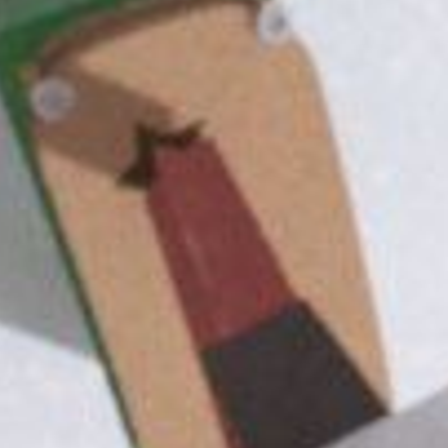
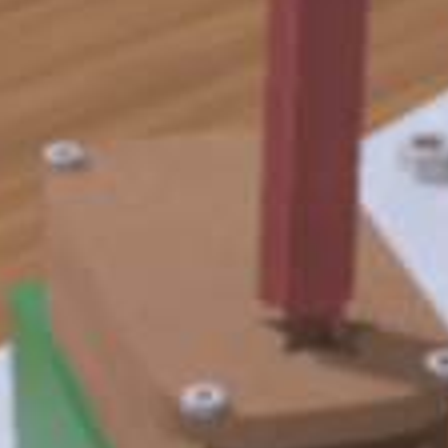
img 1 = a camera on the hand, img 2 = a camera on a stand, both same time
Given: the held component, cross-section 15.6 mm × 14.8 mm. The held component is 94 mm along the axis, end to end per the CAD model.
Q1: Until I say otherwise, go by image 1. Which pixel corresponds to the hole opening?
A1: (168, 166)

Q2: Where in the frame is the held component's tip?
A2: (185, 174)

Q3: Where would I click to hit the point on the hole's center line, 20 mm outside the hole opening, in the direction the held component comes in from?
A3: (193, 204)

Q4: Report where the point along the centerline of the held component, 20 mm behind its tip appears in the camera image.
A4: (209, 225)

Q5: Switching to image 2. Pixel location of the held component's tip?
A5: (307, 309)

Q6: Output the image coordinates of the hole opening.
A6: (321, 331)

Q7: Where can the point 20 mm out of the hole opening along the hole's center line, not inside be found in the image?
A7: (323, 219)

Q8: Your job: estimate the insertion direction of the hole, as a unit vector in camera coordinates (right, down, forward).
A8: [-0.07, 0.86, 0.50]

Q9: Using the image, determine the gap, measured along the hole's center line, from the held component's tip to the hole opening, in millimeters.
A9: 3.9

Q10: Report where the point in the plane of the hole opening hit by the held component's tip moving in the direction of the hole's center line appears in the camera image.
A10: (307, 330)

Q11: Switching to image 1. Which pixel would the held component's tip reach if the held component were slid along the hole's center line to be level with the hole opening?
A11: (180, 167)

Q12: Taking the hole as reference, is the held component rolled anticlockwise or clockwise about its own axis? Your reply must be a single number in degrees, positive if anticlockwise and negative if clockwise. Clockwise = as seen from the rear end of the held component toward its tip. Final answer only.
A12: 9

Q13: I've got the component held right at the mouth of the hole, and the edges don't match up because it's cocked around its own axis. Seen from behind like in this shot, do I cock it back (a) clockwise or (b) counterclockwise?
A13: a

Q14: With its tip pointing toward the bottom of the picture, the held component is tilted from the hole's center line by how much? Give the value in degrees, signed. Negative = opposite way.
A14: -6

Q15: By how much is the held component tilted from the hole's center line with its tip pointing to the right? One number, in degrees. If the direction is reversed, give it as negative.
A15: 1
